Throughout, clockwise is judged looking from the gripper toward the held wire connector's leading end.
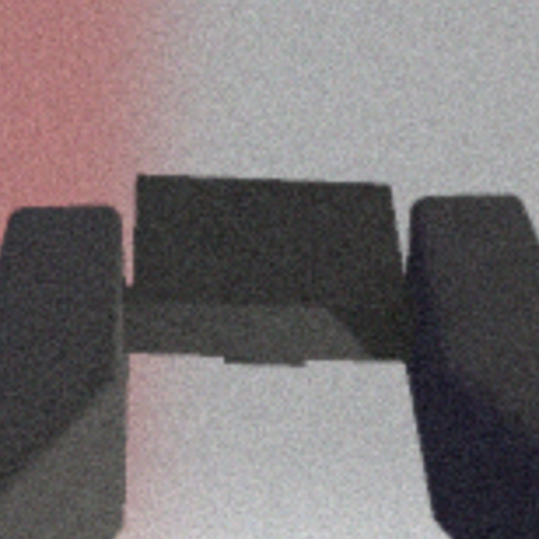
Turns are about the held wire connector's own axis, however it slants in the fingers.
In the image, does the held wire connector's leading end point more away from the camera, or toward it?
Away
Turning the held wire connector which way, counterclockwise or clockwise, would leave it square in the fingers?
Counterclockwise
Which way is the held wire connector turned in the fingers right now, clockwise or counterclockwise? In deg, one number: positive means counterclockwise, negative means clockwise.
-4.3
